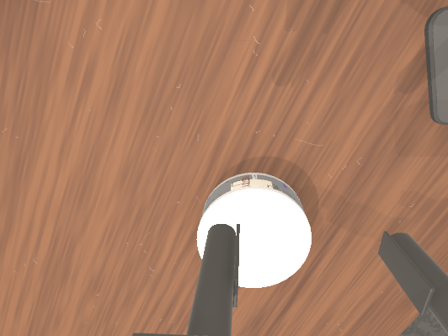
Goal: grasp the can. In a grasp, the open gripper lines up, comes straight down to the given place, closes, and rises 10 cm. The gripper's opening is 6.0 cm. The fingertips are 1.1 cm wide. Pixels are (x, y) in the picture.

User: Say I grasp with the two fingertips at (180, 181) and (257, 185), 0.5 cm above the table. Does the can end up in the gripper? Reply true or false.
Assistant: false
